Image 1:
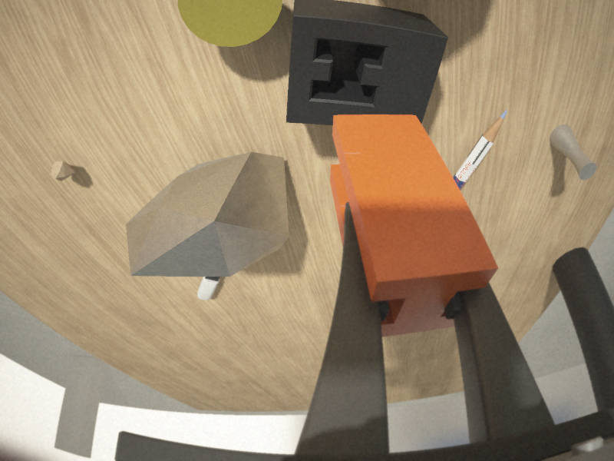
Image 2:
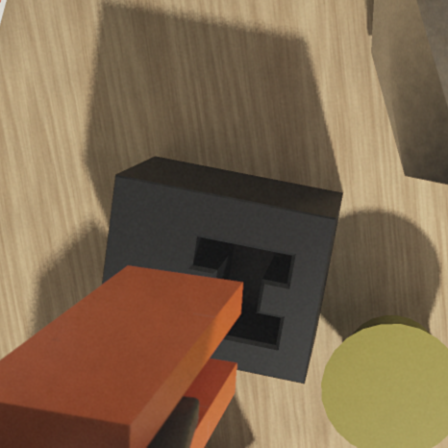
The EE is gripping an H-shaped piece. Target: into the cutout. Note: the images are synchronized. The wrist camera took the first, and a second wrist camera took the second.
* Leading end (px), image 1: (371, 149)
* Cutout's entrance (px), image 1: (347, 73)
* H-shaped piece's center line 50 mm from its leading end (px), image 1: (416, 282)
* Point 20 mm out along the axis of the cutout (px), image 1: (353, 96)
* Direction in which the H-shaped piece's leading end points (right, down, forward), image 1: [-0.08, -0.75, 0.66]
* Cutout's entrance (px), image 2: (236, 292)
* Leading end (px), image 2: (181, 329)
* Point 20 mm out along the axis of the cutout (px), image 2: (220, 319)
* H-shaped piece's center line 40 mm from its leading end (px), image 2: (96, 427)
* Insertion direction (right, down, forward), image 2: [0.08, -0.19, 0.98]
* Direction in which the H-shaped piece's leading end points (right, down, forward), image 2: [0.15, -0.21, 0.97]
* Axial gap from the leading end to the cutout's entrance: 43 mm
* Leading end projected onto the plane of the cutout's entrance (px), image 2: (225, 269)
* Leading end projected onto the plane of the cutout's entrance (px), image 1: (354, 87)
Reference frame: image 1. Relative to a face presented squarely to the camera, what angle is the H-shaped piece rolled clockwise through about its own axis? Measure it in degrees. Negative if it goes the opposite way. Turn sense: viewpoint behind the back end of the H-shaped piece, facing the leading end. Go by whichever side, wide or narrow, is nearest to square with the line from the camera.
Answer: 23
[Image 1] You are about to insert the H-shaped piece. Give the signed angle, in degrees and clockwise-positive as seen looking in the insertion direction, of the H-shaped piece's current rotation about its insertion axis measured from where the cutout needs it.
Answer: -5°
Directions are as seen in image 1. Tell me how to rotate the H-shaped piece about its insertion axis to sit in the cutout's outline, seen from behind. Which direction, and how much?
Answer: Clockwise, 5 degrees
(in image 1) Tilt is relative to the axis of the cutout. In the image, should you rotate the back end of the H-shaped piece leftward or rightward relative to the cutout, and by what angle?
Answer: Leftward, 4°
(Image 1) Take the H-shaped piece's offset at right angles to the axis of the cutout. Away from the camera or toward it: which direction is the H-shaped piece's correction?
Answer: Toward the camera.
